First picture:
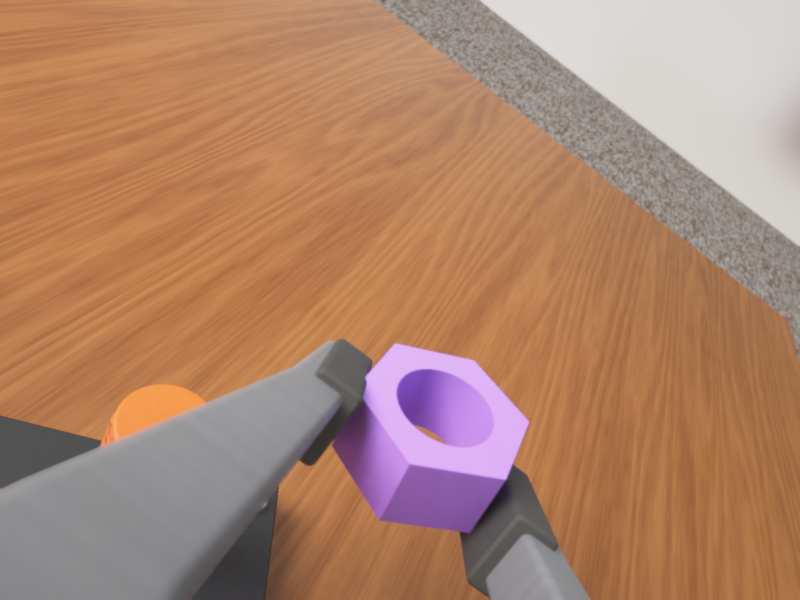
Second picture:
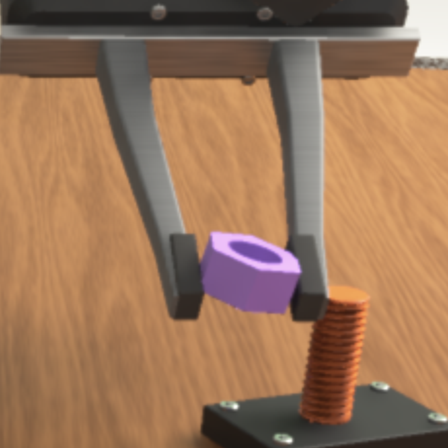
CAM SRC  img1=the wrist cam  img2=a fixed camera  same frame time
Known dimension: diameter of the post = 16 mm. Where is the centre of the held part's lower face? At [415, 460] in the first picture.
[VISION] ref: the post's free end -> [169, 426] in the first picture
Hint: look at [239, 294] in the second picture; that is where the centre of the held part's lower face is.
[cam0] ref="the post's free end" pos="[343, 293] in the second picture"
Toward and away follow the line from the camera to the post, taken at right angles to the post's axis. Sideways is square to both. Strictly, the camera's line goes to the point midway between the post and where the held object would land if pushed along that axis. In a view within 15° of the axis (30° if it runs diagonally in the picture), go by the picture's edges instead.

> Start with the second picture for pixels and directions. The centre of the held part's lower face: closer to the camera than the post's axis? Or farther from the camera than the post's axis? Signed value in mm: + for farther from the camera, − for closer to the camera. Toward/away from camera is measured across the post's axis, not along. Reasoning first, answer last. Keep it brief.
The second picture: bottom at [239, 294], post at [343, 293]
The first picture: bottom at [415, 460], post at [169, 426]
Let g be the gap along the axis, d the offset away from the second picture's camera, and s the offset to the right in the second picture
s ≈ -29.5 mm
In the second picture it looks -3.9 mm out along the axis: 0.95 g + 0.3 d + 0.01 s = -3.9
In the first picture it looks 10.3 mm out along the axis: 0.56 g - 0.73 d + 0.39 s = 10.3
Solving: g = 4.5 mm, d = -26.4 mm
Final answer: -26.4

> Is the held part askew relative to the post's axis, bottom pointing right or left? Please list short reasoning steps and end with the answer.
Bottom at [239, 294]
10 mm back along its center line: [251, 263]
If it were straight, that would be at [243, 261]
The difference has a component of 7.4 px right
At about 3.52 px/mm, that's 7.4 / 3.52 = 2.1 mm
Its upper end leans asin(2.1 / 10) = 12° that way, so its bottom points left
Final answer: Left

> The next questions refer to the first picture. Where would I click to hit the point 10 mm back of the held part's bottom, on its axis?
[437, 421]

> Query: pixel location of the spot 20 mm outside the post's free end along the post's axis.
[211, 344]

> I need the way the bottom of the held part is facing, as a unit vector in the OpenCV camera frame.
[-0.33, 0.78, 0.54]

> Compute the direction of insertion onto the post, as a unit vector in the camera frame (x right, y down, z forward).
[-0.49, 0.64, 0.59]

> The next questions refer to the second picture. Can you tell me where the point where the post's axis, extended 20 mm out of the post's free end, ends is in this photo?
[352, 230]

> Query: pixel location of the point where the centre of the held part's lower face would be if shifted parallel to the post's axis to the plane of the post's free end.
[237, 308]

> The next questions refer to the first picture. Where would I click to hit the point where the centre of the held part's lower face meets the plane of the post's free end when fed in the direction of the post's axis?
[402, 473]

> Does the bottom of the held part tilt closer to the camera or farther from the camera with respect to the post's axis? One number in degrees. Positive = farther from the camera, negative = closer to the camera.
-3

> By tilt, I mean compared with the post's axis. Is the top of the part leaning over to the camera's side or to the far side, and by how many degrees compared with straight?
To the far side, 3 degrees.
